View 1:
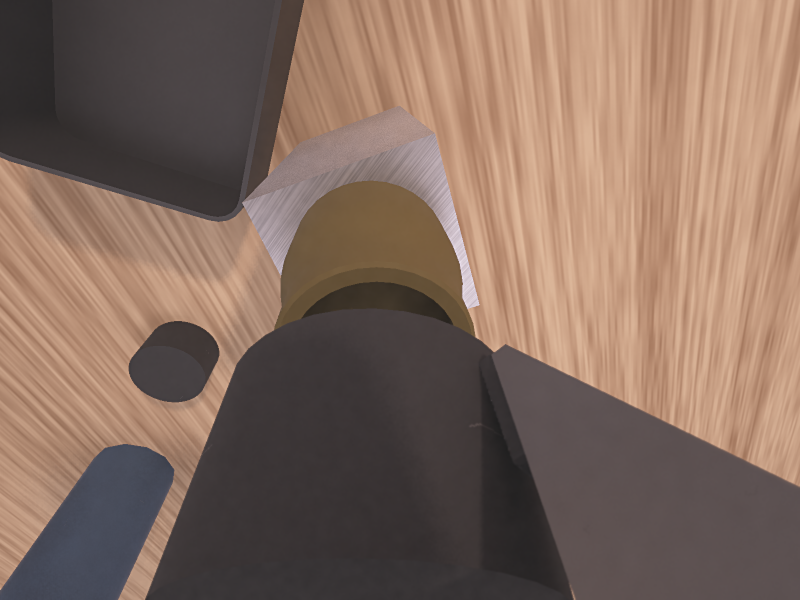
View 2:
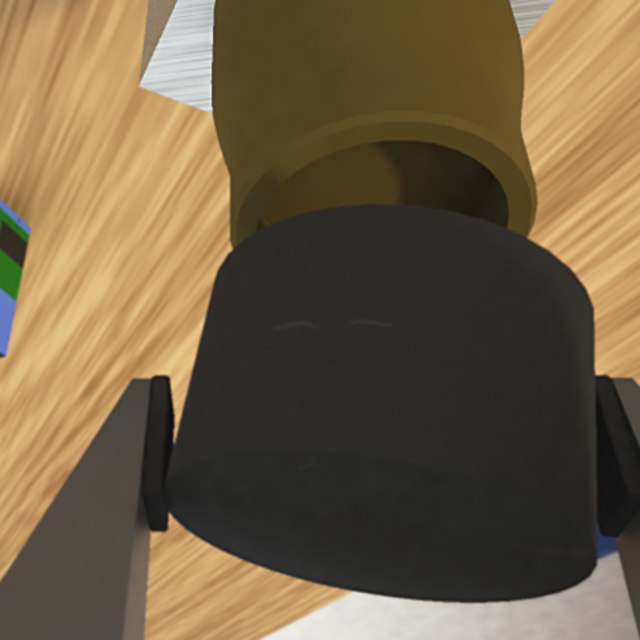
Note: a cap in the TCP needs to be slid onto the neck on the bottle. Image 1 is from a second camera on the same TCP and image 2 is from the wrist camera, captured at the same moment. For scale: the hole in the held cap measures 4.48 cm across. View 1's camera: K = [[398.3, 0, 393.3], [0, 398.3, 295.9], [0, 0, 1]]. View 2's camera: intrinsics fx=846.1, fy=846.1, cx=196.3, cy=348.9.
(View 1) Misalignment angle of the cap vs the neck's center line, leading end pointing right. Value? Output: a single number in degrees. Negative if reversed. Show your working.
Leading end at (373, 410)
20 mm back along its center line: (367, 534)
If it were straight, that would be at (376, 519)
The difference has a component of 9.8 px left
At about 7.35 px/mm, that's 9.8 / 7.35 = 1.3 mm
Its back end leans asin(1.3 / 20) = 4° that way, so its leading end points right
Answer: 4
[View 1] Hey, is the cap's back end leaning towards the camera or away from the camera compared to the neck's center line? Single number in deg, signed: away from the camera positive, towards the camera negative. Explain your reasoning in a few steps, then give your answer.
Leading end at (373, 410)
20 mm back along its center line: (367, 534)
If it were straight, that would be at (376, 519)
The difference has a component of 17.0 px away from the camera
At about 4.37 px/mm, that's 17.0 / 4.37 = 3.9 mm
Its back end leans asin(3.9 / 20) = 11° that way, so its leading end points towards the camera
Answer: 11
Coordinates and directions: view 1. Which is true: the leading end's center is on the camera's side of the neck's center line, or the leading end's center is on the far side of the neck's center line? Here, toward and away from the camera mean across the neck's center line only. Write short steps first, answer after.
View 1: leading end at (373, 410), neck at (375, 356)
View 2: leading end at (392, 322), neck at (379, 235)
Let g be the gap along the axis, d the offset away from view 1's camera, and s the offset to the right in view 1
s ≈ -0.9 mm
In view 1 it looks 9.4 mm out along the axis: 0.61 g + 0.79 d + 0.01 s = 9.4
In view 2 it looks 0.3 mm across the axis (right is positive): -0.83 d + 0.56 s = 0.3
Solving: g = 16.7 mm, d = -1.0 mm
Answer: Camera's side
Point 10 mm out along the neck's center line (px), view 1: (377, 388)
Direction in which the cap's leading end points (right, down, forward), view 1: [0.00, -0.64, 0.77]
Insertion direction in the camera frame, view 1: [-0.07, -0.48, 0.87]
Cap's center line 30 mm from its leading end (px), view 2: (366, 537)
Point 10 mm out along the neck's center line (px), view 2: (386, 288)
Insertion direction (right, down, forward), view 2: [0.03, -0.82, 0.57]
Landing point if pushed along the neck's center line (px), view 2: (381, 229)
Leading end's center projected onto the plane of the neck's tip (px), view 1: (371, 353)
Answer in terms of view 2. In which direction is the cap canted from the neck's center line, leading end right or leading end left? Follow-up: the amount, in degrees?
Right, 11°
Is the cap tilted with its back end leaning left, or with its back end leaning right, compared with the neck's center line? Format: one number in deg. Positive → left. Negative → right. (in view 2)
11
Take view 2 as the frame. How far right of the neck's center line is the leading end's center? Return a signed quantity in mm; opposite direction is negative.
0.3
